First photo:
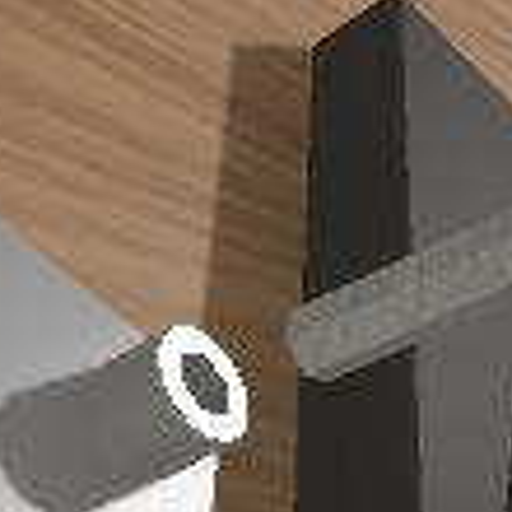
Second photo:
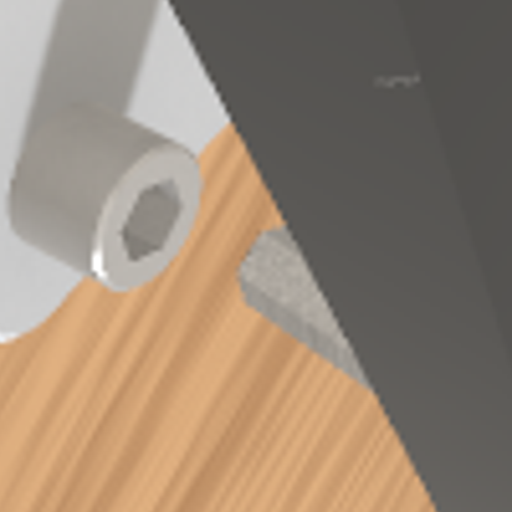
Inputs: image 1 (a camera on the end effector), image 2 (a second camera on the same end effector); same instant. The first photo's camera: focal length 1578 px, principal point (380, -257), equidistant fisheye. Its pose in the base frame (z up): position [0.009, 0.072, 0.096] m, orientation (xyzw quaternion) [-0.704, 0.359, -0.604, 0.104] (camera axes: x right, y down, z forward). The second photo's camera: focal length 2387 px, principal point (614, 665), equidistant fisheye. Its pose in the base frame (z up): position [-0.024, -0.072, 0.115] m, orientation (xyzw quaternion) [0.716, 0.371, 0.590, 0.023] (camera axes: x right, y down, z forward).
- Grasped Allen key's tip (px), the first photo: (303, 348)
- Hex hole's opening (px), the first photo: (204, 383)
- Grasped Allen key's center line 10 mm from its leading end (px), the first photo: (404, 303)
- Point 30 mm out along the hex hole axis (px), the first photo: (476, 226)
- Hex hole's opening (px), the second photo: (152, 219)
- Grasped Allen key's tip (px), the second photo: (266, 259)
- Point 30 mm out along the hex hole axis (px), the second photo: (477, 390)
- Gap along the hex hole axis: 11.6 mm
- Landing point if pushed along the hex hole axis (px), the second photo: (145, 197)
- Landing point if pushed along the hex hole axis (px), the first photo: (202, 404)
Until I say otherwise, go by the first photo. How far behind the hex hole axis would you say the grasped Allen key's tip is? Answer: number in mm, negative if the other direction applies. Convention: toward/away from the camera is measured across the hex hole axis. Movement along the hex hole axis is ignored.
-2.1
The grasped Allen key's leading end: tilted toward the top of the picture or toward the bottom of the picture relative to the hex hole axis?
Up
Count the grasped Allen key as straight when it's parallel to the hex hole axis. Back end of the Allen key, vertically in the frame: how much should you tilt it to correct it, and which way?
5°, up
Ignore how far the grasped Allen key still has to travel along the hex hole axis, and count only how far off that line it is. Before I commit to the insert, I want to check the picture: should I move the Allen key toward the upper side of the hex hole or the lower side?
Move it toward the upper side in the picture.
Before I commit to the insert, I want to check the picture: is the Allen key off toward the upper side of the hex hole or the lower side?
It's off toward the lower side in the picture.
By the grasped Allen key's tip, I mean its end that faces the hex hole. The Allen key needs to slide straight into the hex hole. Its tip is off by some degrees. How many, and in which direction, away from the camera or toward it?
4 degrees, toward the camera.
